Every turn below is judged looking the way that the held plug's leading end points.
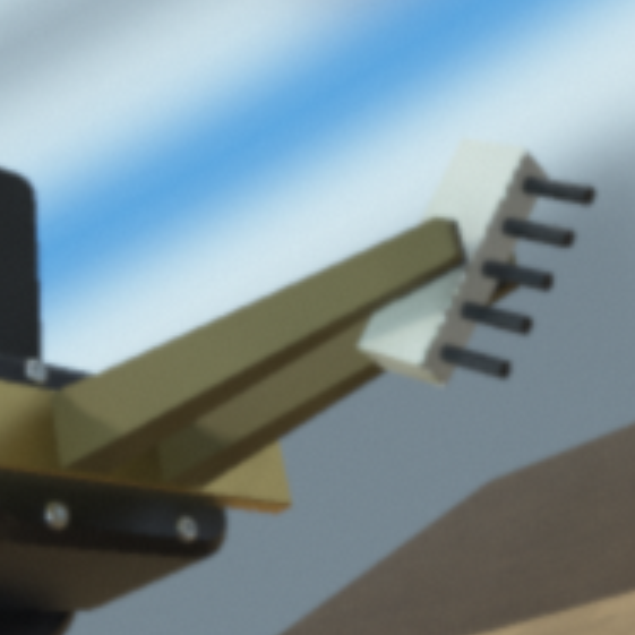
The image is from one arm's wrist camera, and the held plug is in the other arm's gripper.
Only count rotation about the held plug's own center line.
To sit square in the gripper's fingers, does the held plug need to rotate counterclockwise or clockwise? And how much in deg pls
Clockwise, 16°

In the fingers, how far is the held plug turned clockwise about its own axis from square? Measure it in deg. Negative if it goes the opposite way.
-16
